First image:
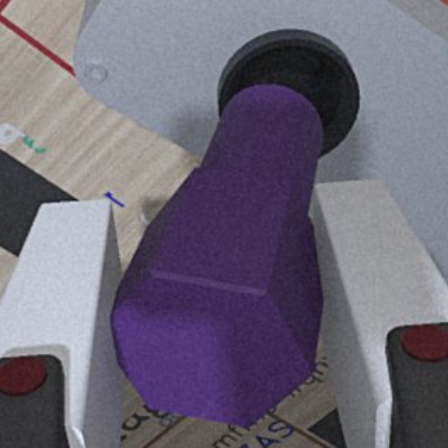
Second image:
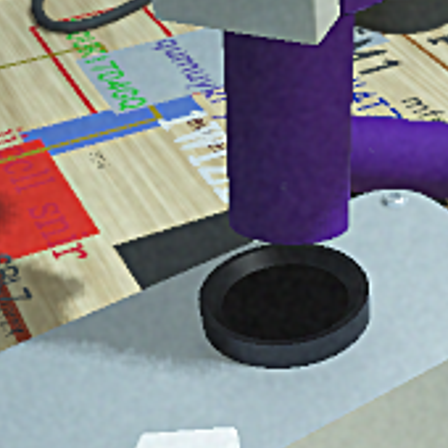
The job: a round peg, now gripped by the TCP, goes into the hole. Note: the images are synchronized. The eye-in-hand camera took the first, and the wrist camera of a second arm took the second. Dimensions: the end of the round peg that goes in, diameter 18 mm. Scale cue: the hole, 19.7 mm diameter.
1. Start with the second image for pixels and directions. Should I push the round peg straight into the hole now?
No. Swing the round peg's tail end 7° to the left and 13° nearer to the camera, pivoting on its tip. Shift the round peg 2.1 mm to the left and 3.8 mm nearer to the camera. Then guide it straight in.
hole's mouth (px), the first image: (289, 105)
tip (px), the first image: (270, 131)
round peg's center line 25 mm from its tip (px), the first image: (246, 213)
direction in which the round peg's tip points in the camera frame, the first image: [0.18, -0.54, 0.82]
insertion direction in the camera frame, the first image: [-0.07, -0.56, 0.83]
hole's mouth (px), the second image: (284, 291)
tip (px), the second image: (289, 222)
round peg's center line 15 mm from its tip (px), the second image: (289, 122)
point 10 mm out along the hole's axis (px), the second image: (277, 236)
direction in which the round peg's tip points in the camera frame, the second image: [-0.06, 0.86, 0.51]
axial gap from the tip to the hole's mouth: 9.7 mm
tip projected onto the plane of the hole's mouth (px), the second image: (295, 274)
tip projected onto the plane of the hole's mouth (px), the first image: (265, 105)
